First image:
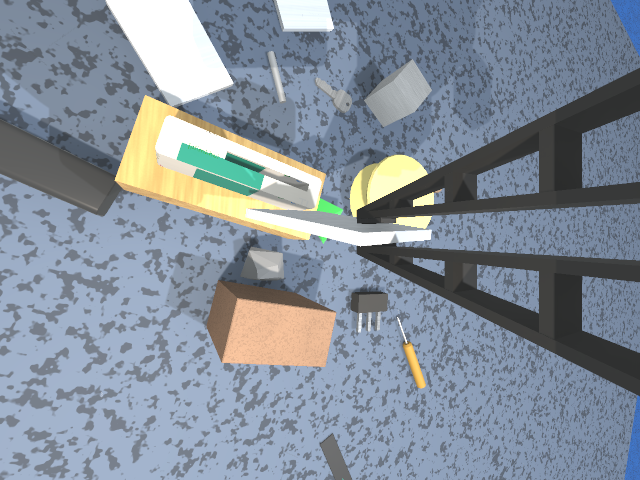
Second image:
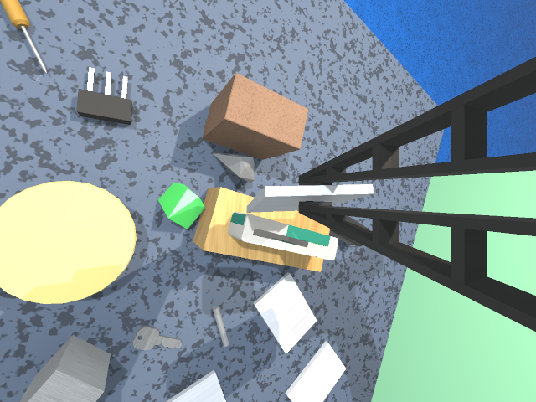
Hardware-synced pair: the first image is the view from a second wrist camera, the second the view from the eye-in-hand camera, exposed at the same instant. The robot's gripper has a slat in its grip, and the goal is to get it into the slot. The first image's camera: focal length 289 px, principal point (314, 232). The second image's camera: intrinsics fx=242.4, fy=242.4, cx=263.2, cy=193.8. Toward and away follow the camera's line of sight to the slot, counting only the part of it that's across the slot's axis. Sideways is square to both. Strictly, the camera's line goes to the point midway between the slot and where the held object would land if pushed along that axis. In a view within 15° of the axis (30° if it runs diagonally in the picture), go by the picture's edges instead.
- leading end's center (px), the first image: (285, 213)
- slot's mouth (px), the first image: (269, 172)
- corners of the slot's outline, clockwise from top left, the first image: (227, 150), (309, 184), (307, 191), (224, 159)
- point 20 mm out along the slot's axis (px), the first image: (281, 166)
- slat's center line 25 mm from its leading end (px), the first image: (314, 219)
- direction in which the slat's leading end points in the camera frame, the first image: [-0.69, -0.17, 0.71]
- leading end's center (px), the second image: (281, 208)
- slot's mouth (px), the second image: (282, 238)
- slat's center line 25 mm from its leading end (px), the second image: (290, 204)
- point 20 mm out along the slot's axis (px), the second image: (296, 242)
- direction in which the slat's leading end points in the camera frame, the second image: [-0.18, 0.17, 0.97]
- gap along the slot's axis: 9.1 mm
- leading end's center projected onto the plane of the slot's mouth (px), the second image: (275, 207)
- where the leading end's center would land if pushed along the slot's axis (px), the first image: (280, 214)

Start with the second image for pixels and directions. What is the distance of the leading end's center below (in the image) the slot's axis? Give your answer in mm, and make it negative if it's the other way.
-23.5

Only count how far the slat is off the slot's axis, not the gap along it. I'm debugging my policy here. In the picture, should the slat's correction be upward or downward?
Downward

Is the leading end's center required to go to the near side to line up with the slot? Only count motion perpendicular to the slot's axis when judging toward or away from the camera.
no

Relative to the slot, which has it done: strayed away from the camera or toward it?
toward

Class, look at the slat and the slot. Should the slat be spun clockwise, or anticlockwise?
clockwise

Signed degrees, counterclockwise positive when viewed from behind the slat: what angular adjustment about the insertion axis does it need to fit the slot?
-16

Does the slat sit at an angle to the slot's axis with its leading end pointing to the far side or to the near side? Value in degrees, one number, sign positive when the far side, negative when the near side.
18

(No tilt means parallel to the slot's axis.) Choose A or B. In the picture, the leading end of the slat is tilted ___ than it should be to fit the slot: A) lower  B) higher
A

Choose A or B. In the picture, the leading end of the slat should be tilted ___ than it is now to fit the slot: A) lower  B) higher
B
